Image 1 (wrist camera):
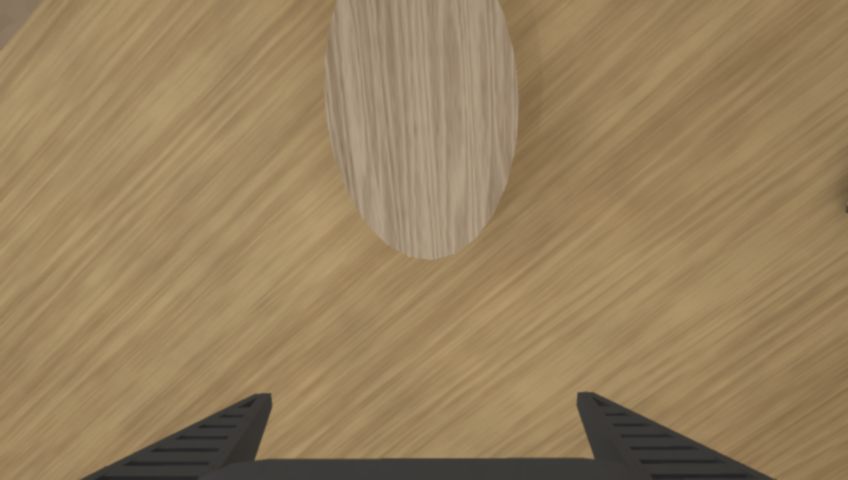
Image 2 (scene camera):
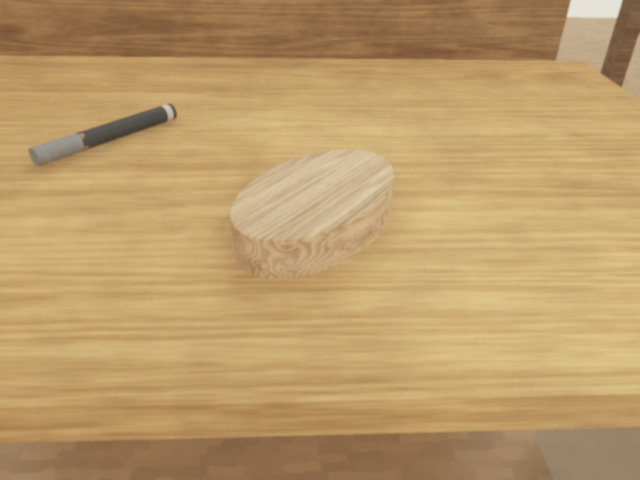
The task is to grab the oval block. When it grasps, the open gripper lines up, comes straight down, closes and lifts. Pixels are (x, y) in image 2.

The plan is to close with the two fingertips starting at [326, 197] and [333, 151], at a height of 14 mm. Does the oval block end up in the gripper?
No
